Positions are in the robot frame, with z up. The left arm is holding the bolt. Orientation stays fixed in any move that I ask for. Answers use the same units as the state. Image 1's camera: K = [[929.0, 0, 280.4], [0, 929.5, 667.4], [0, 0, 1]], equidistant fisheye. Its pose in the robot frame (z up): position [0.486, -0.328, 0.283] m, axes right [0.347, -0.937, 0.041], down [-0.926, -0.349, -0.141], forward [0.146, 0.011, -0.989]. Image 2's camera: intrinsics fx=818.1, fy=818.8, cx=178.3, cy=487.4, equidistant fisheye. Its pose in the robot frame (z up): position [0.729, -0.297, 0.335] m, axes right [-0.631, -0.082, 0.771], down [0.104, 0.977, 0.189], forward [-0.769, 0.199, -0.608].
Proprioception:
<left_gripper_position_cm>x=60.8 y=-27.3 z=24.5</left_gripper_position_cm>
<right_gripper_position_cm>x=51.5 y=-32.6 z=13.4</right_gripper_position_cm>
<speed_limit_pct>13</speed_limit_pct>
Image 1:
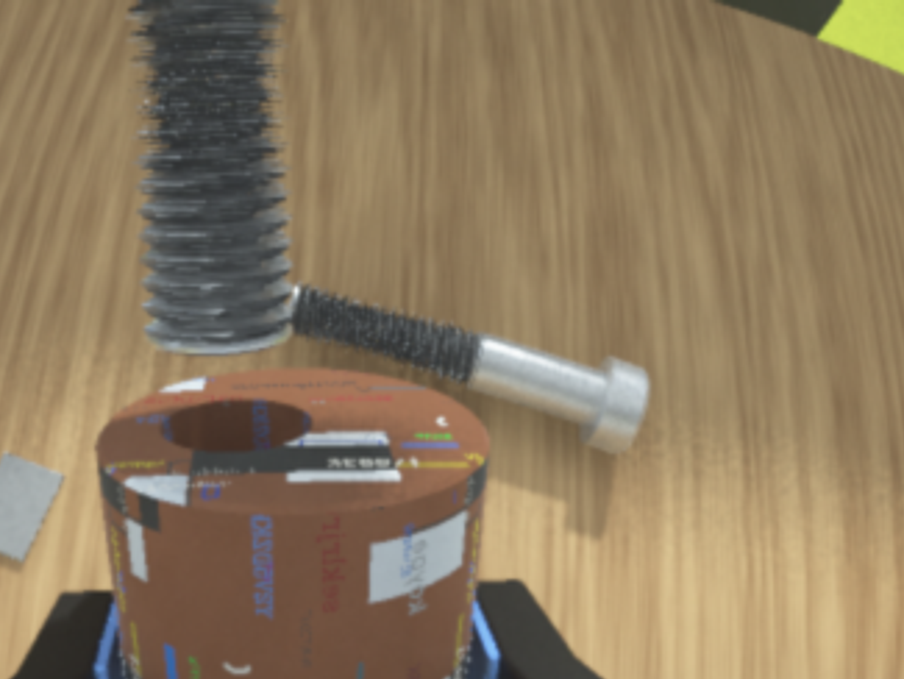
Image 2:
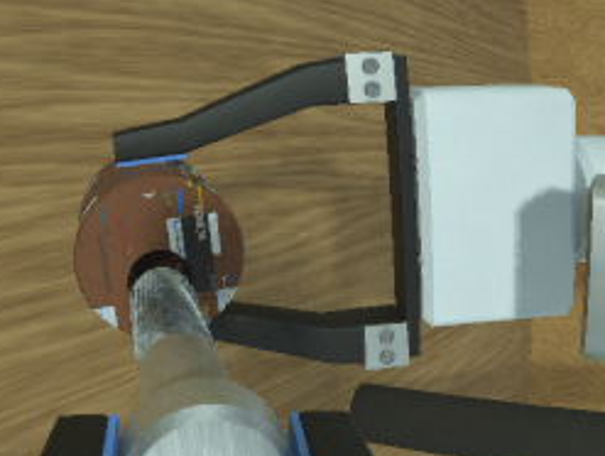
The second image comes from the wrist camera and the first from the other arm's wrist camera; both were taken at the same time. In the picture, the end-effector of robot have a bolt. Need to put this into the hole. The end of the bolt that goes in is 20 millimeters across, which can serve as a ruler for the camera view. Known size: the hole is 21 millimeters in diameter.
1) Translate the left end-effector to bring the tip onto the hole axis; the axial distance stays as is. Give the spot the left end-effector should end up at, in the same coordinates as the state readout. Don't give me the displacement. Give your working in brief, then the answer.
Now at x=60.8 y=-27.3 z=24.5
Move by x=0.0 y=-0.2 z=0.1
x: 60.8 + 0.0 = 60.8
y: -27.3 - 0.2 = -27.5
z: 24.5 + 0.1 = 24.6
Answer: x=60.8 y=-27.5 z=24.6

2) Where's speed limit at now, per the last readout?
13%

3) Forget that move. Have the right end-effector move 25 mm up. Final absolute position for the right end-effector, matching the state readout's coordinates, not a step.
x=51.5 y=-32.6 z=15.9
